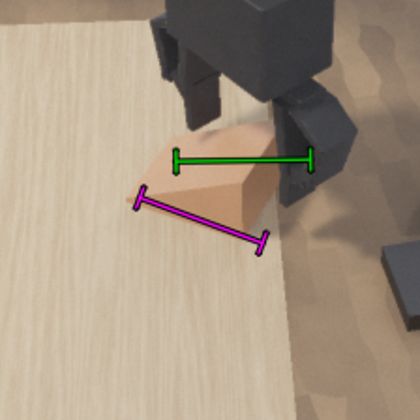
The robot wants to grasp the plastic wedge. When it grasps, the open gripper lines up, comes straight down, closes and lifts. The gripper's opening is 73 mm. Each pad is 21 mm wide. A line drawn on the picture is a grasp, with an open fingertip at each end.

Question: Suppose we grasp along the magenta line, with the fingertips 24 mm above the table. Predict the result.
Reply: The fingers miss it, and close on air.
